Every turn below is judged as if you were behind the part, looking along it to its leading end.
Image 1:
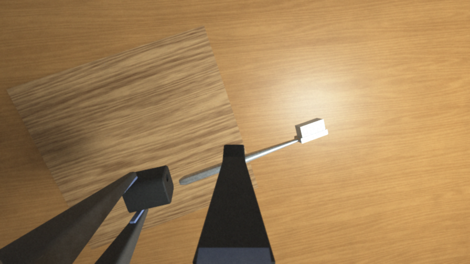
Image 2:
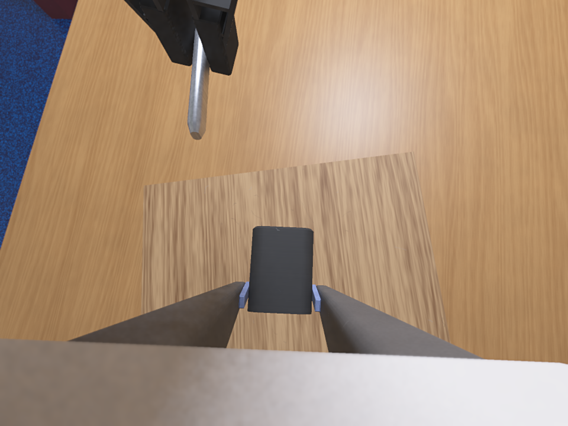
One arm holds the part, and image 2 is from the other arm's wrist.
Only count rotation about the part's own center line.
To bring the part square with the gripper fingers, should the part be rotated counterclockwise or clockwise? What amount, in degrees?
counterclockwise, 12 deg
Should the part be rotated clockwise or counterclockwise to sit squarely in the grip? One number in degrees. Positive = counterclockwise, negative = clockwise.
12
